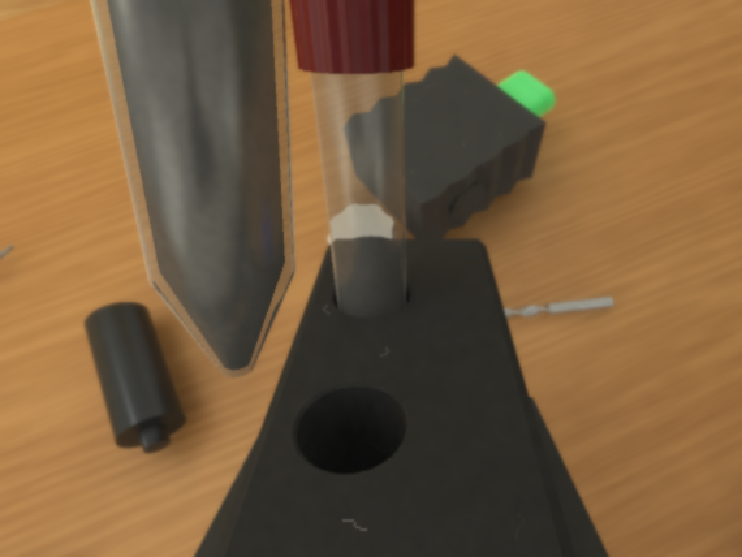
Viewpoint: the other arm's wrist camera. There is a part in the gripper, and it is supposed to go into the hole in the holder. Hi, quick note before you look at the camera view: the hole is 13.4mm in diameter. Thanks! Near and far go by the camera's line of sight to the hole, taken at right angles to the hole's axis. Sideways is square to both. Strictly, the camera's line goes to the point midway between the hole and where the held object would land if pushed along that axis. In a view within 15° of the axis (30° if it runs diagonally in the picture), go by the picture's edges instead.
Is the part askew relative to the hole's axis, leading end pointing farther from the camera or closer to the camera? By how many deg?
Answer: 4° closer
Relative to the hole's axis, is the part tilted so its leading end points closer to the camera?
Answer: yes
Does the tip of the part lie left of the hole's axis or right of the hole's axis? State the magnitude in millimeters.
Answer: 11 mm left
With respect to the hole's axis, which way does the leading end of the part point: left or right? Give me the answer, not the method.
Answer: left
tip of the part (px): (237, 368)
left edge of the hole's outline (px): (296, 439)
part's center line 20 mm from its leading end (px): (213, 168)
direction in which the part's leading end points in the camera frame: [-0.09, 0.89, 0.45]
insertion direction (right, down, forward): [0.00, 0.84, 0.55]
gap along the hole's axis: 12 mm
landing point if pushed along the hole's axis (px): (260, 444)
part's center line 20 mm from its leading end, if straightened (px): (179, 175)
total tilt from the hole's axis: 8°
